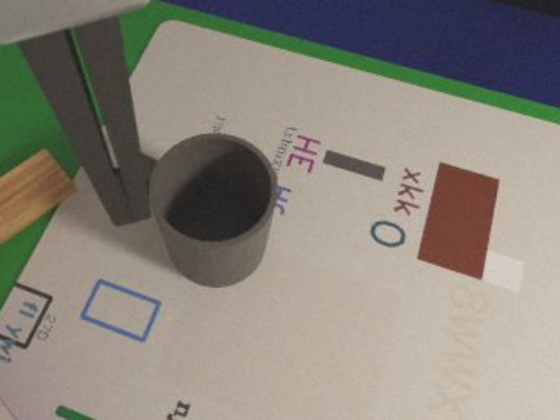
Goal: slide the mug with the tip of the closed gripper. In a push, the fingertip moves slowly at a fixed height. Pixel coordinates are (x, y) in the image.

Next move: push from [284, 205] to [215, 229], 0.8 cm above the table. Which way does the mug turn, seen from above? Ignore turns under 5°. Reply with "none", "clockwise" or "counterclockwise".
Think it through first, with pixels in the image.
In the image, it goes mostly left.
The center of mass is at [207, 216]. Projected to the push's height, it's at [208, 231].
The push's line passes through the center of mass.
Pushing left, through the center of mass, slides it with almost no turn.
Answer: none
